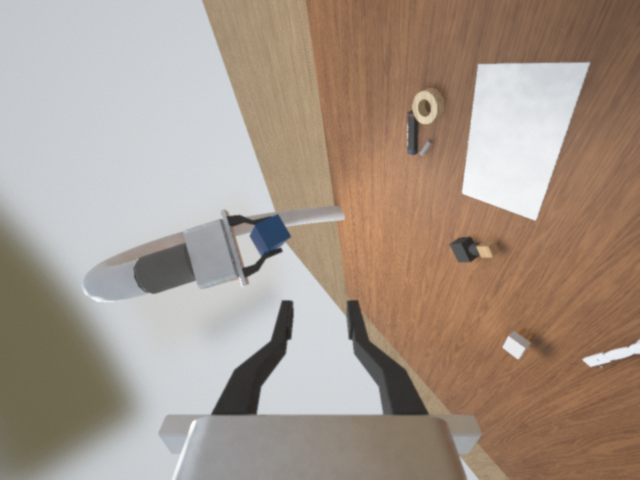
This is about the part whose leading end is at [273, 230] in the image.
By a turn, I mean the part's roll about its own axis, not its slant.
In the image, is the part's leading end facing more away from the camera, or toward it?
toward

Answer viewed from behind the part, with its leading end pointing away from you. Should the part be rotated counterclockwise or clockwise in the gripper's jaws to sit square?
counterclockwise

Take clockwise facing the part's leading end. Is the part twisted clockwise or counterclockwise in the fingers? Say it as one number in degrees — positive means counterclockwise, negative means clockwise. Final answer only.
+13

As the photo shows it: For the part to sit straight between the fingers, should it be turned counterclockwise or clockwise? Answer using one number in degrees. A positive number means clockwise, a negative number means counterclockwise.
+13
